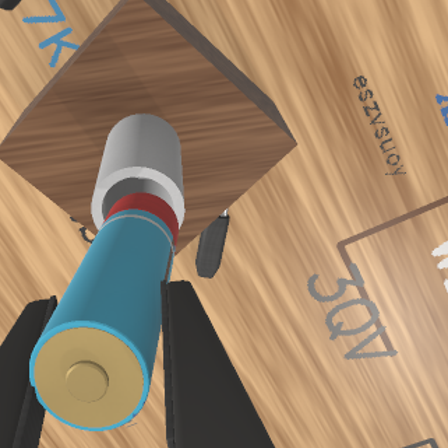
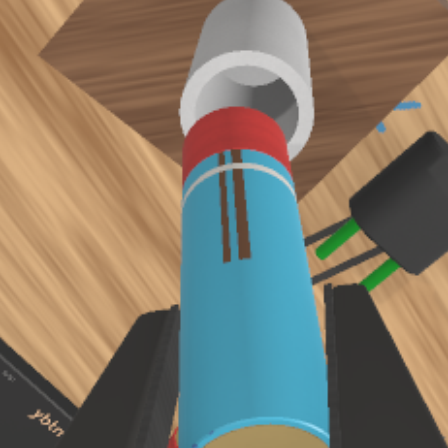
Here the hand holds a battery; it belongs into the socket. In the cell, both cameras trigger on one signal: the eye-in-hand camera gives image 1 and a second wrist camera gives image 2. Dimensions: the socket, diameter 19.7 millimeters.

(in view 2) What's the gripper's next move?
Tilt the battery's back end 6 degrees to the left and 8 degrees nearer to the camera, pivoting on its tip. Shift the battery 1.5 mm to the right and 1.9 mm nearer to the camera. Then slide it straight in.
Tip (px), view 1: [142, 226]
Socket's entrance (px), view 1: [137, 209]
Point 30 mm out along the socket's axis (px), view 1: [132, 271]
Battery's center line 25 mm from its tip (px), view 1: [127, 267]
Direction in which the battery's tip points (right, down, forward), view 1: [0.14, -0.22, 0.97]
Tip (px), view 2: [234, 150]
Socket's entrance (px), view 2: [246, 114]
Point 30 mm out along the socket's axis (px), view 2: [239, 187]
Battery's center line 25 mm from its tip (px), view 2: [242, 241]
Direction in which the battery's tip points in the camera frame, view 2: [-0.10, -0.50, 0.86]
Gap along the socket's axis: 12.5 mm
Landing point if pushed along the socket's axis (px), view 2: [238, 122]
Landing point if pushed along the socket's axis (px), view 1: [144, 204]
